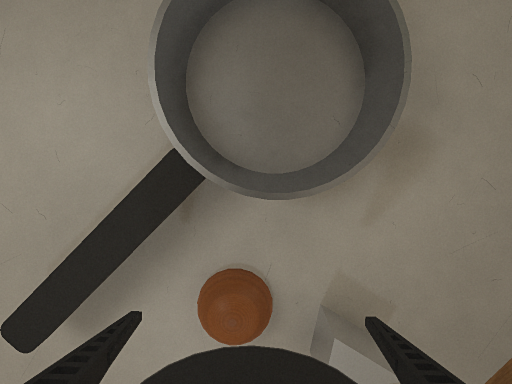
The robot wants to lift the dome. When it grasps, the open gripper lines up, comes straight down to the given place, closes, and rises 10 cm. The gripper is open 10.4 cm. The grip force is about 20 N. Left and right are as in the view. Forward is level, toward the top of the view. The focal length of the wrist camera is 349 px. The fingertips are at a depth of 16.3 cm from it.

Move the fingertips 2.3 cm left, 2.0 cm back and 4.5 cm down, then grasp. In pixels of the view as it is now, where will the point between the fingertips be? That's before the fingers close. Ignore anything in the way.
[216, 314]

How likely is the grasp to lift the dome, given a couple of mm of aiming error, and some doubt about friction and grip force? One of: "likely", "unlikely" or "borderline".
borderline

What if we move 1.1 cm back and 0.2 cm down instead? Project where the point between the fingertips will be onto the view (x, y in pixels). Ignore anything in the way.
[253, 338]

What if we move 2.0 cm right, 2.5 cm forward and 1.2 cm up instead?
[299, 276]

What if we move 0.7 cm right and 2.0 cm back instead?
[268, 358]

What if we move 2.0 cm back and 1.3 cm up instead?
[253, 376]

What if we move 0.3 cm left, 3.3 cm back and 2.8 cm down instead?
[248, 350]

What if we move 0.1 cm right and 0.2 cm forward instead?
[255, 313]
